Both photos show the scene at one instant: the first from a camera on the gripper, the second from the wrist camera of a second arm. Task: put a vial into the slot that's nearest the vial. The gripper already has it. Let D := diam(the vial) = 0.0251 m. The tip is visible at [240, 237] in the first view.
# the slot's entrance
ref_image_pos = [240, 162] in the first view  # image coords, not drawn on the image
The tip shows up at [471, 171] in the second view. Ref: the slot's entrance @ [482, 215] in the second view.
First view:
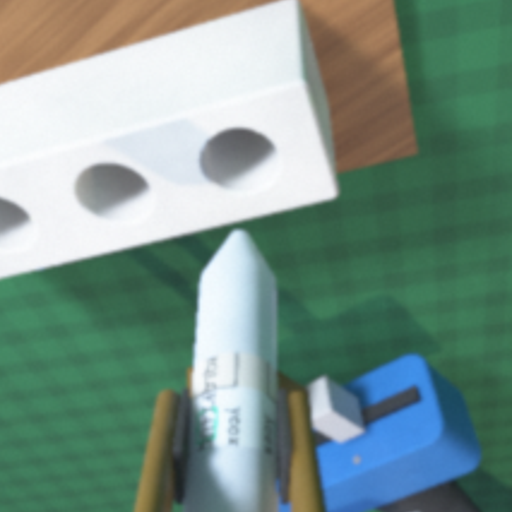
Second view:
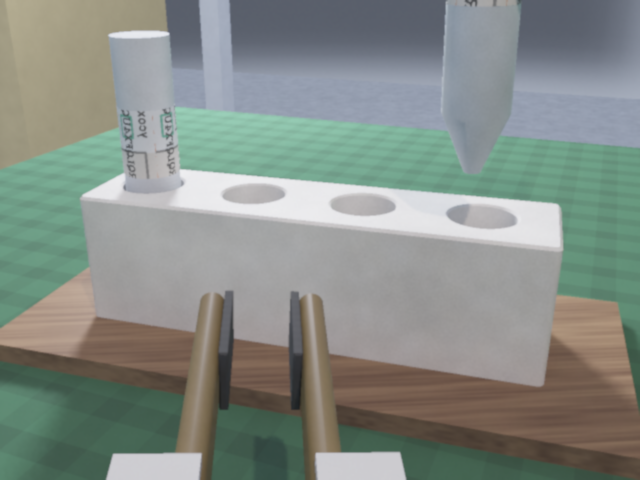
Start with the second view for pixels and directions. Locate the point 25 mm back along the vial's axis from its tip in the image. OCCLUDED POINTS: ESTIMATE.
[476, 105]
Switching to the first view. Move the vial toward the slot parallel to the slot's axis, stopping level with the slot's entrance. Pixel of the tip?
[241, 196]
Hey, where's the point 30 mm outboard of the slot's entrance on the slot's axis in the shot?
[239, 218]
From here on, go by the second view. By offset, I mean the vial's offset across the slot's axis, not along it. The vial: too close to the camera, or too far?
Too close
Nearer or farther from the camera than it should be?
nearer
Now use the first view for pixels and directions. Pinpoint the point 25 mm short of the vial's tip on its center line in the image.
[238, 289]
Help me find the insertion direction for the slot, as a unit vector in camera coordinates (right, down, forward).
[-0.03, -0.78, 0.63]
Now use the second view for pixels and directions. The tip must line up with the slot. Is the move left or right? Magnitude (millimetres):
6 mm right
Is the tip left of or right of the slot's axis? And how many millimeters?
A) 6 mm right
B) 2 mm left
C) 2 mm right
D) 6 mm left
D
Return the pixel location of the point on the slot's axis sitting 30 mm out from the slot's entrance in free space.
[489, 143]
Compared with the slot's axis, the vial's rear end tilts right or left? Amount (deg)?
0.9° left
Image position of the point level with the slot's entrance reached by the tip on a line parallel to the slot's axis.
[467, 227]
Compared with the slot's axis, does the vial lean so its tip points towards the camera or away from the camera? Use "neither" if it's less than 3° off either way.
neither
